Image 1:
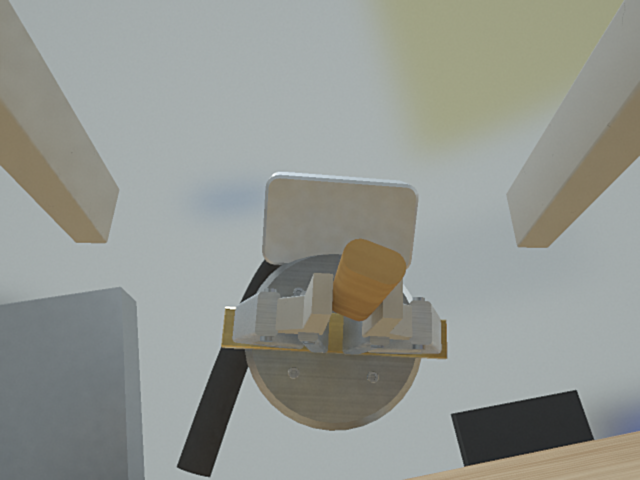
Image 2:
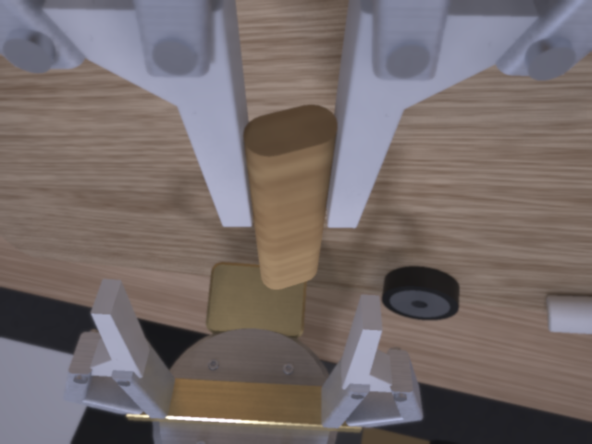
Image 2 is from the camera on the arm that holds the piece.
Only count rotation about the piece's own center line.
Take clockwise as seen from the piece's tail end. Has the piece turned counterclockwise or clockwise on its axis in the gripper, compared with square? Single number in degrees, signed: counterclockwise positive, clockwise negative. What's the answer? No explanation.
19

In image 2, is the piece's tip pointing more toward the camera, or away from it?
Away
